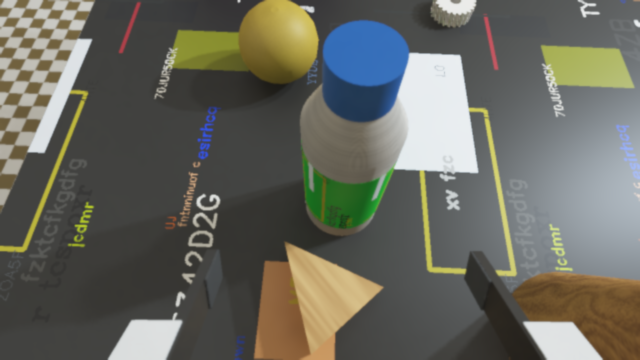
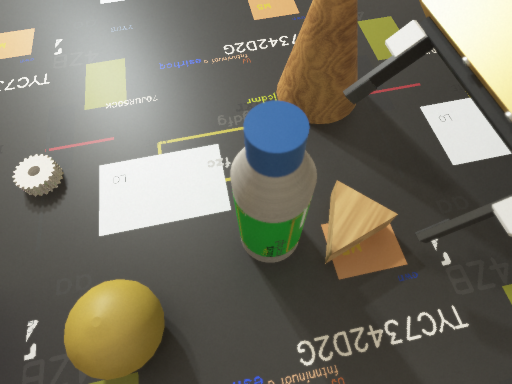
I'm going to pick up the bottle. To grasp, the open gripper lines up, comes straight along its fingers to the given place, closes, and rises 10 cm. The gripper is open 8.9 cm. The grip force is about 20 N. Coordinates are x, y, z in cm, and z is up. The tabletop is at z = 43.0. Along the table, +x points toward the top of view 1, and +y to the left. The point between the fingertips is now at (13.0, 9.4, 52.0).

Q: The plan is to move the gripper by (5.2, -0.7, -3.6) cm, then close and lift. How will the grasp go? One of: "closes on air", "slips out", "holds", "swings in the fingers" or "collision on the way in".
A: holds

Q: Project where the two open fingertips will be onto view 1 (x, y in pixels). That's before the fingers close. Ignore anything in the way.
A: (263, 177) and (436, 178)

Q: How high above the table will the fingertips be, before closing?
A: 5.3 cm

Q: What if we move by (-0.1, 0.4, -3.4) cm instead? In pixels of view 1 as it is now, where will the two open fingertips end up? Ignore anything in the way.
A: (230, 281) and (429, 282)

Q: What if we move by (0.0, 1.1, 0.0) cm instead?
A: (189, 263) and (435, 264)

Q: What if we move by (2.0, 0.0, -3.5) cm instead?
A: (243, 235) and (431, 236)

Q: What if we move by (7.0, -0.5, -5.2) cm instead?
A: (266, 159) and (421, 161)

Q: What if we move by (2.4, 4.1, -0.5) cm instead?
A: (128, 205) and (350, 207)

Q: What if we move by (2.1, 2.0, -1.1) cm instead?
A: (185, 217) and (400, 219)
